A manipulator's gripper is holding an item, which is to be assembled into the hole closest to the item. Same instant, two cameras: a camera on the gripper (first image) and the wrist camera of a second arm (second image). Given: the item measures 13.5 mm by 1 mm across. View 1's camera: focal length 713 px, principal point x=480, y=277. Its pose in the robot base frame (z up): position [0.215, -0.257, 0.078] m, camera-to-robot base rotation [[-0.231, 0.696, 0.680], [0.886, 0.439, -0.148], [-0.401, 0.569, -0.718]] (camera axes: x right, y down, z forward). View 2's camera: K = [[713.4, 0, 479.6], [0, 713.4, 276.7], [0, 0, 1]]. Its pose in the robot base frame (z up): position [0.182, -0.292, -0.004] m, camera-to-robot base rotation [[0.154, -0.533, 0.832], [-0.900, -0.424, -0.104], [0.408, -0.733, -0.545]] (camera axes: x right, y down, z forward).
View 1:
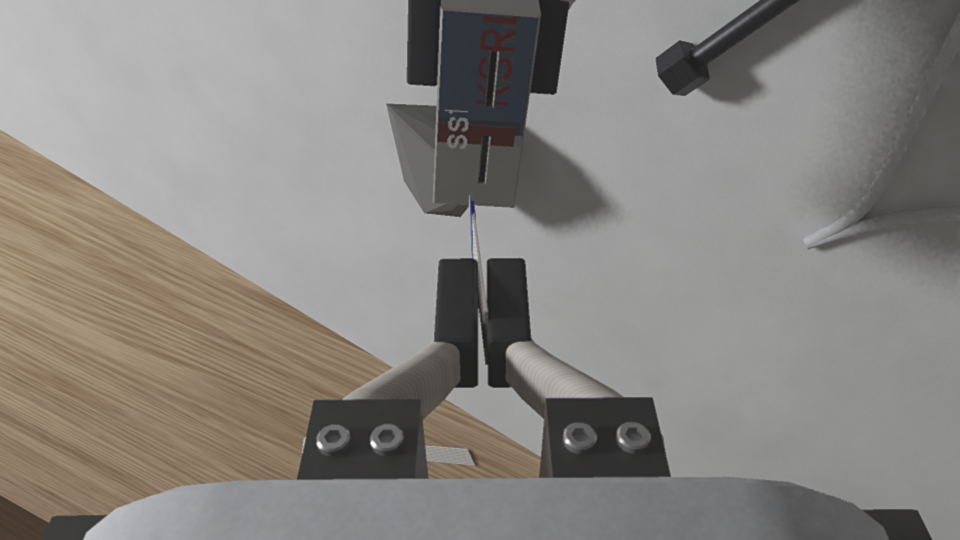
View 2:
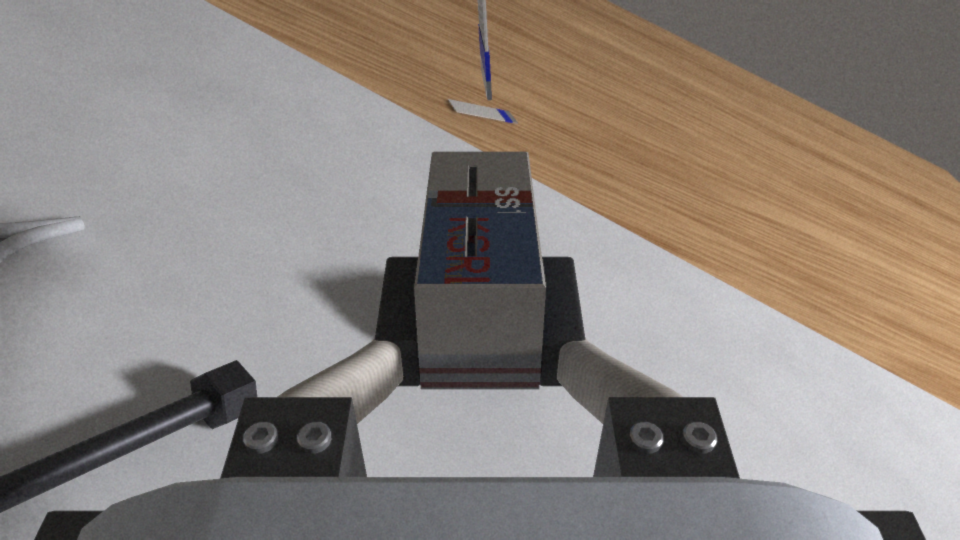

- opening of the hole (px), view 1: x=483, y=160
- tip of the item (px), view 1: x=471, y=216
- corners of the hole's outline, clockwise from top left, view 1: x=483, y=136, x=489, y=137, x=484, y=183, x=478, y=183
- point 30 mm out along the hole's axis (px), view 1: x=484, y=232
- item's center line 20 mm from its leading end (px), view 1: x=477, y=263
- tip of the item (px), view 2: x=486, y=84
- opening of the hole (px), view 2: x=472, y=180
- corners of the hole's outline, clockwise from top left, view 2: x=469, y=165, x=476, y=165, x=476, y=195, x=468, y=195
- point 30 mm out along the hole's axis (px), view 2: x=471, y=39
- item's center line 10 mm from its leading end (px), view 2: x=483, y=37
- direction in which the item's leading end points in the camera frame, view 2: [0.06, 0.75, 0.66]
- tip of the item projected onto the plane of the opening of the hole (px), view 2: x=485, y=173
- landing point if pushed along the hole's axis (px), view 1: x=471, y=170

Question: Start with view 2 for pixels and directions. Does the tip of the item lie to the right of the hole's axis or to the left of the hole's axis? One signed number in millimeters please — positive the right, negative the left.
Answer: +3

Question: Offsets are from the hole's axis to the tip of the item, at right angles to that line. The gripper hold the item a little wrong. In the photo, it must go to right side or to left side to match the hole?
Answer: Left side

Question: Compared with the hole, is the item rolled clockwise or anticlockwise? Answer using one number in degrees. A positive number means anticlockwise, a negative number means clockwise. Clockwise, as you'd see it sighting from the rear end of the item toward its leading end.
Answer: +5

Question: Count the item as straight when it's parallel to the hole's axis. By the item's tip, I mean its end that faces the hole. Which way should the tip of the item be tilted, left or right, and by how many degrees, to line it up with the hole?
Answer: Left, 4 degrees

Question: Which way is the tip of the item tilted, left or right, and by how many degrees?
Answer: Right, 4 degrees

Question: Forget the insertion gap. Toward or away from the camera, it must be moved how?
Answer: Toward the camera

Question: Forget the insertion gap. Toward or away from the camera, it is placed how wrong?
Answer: Too far away from the camera

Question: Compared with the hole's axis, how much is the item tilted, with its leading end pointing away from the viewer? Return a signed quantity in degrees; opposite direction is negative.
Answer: +7

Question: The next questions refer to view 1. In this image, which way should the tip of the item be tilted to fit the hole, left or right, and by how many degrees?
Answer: Right, 4 degrees

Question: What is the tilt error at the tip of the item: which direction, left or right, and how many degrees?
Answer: Left, 4°
